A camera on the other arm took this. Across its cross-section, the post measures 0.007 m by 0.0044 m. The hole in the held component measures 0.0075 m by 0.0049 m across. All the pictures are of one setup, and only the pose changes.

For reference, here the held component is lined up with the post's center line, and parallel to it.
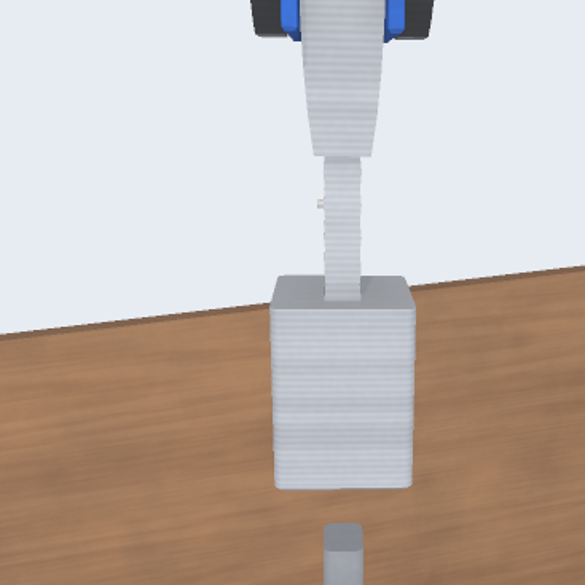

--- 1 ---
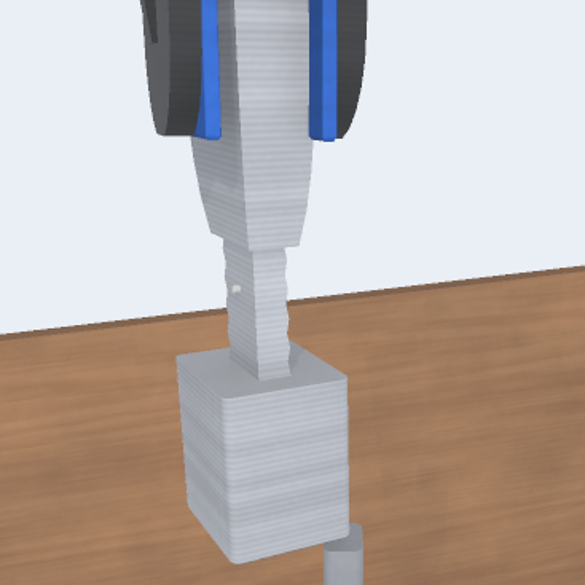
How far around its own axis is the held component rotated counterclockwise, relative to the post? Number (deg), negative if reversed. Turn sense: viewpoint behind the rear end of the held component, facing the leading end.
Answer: 25.2

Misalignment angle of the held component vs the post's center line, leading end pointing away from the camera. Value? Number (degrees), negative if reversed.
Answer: 1.3

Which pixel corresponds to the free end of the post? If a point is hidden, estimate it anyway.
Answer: (343, 536)
